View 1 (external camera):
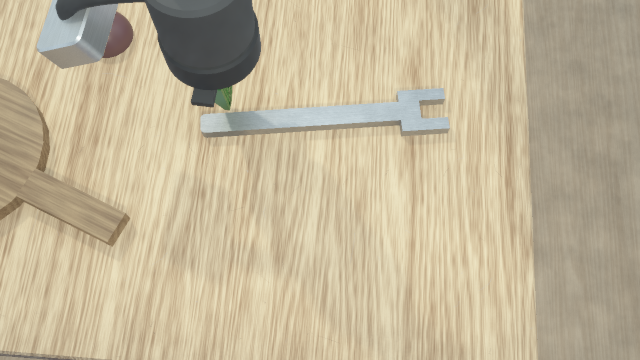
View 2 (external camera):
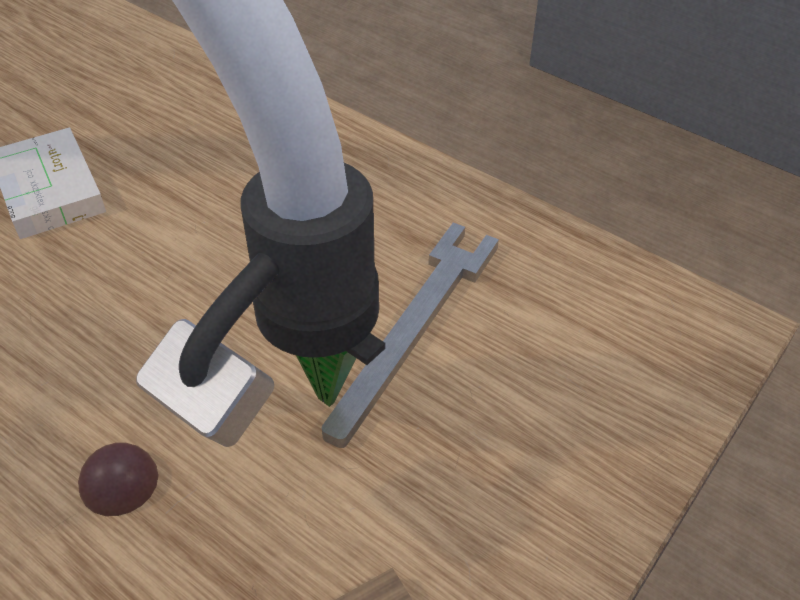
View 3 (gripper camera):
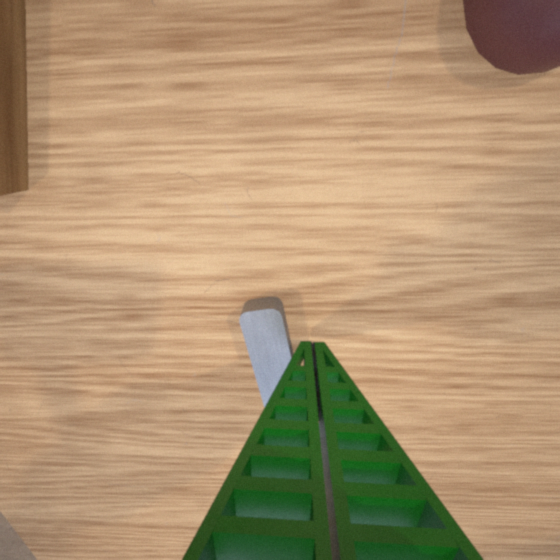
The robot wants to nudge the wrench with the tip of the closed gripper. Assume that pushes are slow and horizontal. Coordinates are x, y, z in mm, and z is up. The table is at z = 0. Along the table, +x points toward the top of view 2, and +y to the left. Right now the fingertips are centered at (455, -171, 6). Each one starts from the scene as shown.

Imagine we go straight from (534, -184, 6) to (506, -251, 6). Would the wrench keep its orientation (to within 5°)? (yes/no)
no

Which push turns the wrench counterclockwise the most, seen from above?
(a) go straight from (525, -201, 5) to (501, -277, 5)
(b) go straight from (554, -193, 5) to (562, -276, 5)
(a)

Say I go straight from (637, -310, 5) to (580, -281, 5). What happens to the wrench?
It slides along with almost no turn.

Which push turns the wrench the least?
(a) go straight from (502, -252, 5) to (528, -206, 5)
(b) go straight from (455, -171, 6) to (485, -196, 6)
(b)

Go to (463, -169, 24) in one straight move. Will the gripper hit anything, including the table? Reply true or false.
false

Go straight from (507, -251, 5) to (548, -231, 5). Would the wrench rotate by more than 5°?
Yes.

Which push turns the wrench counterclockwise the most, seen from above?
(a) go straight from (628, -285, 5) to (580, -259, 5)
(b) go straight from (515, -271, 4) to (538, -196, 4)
(b)

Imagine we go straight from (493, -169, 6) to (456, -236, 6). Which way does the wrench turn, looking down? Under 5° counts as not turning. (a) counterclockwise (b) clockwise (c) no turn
a

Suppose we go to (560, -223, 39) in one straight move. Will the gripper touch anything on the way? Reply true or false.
false

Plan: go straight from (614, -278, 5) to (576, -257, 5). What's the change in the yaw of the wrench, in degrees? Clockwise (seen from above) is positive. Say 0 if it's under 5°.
0

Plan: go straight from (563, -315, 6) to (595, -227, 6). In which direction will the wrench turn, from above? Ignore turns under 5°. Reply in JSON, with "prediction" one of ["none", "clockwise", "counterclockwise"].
{"prediction": "counterclockwise"}

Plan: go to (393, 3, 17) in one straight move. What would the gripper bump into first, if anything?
The dome

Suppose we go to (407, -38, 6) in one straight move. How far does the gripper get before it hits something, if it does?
About 111 mm
